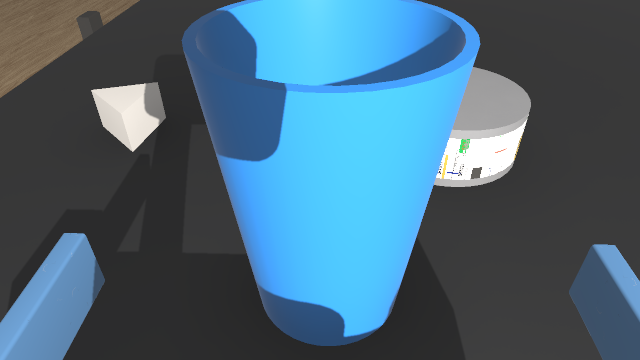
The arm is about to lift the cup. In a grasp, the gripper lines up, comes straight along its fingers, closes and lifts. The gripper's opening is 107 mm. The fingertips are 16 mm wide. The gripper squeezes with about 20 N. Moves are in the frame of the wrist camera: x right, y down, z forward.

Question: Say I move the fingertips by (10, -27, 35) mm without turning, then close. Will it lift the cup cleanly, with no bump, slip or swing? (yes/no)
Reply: yes

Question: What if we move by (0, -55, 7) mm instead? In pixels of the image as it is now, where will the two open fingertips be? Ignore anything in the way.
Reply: (112, 25) and (559, 28)

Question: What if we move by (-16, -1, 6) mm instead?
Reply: (43, 249) and (493, 259)

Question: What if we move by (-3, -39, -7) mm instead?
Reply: (69, 75) and (582, 80)

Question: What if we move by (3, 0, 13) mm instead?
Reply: (134, 247) and (561, 257)
